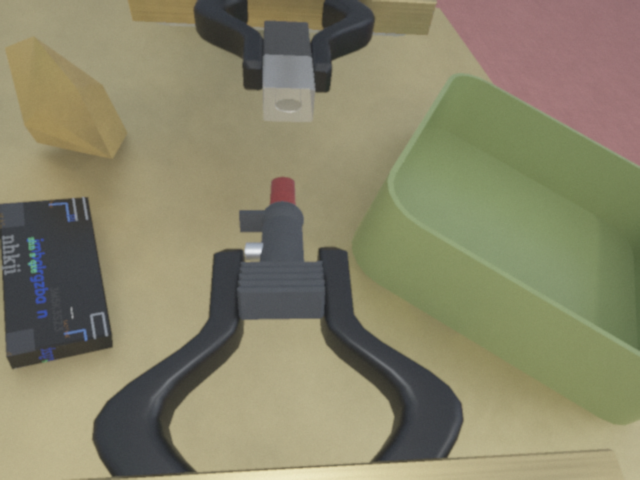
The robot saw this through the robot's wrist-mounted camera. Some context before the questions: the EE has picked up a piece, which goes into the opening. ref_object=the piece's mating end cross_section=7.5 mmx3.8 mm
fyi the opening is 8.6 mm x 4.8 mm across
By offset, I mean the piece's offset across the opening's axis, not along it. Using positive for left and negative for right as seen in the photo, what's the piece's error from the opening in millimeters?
+2.6 mm
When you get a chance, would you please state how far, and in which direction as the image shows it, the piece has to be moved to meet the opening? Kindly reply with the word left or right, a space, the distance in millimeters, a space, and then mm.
right 2.6 mm
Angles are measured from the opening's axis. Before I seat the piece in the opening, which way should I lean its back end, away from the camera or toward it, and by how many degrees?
Away from the camera, by 19 degrees.
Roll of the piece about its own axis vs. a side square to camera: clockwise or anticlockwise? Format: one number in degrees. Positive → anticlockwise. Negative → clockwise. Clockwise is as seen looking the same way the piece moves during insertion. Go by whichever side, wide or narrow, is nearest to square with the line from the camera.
1
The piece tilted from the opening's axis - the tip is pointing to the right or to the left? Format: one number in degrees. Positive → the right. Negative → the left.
1
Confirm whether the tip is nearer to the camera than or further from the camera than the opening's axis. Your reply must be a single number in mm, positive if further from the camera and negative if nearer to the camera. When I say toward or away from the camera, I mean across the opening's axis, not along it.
9.8
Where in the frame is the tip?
(283, 181)
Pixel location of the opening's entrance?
(288, 105)
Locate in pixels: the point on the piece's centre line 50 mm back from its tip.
(281, 281)
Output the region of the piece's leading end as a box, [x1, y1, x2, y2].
[271, 176, 294, 187]
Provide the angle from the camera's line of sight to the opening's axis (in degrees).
36 degrees
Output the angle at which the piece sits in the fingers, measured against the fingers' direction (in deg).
24 degrees
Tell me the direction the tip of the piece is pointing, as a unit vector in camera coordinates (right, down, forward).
[-0.06, -0.55, 0.83]
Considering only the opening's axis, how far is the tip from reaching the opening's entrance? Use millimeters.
25.3 mm
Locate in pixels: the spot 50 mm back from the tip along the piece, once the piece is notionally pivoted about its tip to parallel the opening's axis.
(286, 325)
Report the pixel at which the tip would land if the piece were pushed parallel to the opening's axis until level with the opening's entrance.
(281, 129)
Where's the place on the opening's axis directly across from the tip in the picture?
(290, 158)
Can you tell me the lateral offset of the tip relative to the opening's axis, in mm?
10.2 mm
